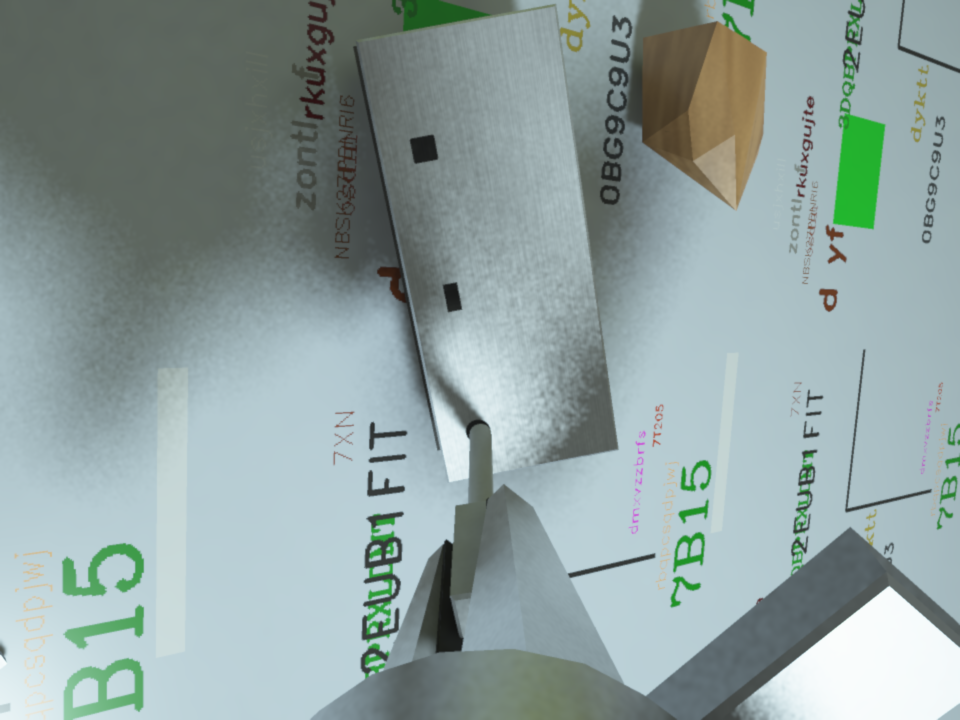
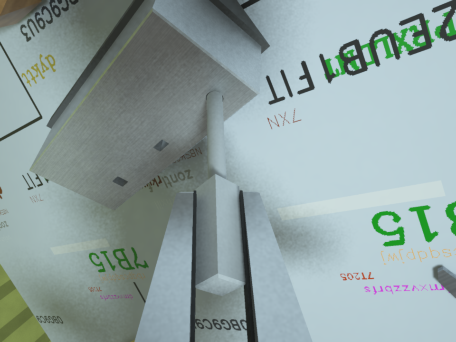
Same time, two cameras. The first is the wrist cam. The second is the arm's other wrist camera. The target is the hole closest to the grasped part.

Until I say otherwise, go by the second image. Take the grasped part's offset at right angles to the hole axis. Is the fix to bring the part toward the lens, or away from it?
Away from the lens, 0.6 mm.
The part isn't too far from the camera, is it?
No, it isn't.
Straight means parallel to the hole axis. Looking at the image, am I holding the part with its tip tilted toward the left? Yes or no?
Yes
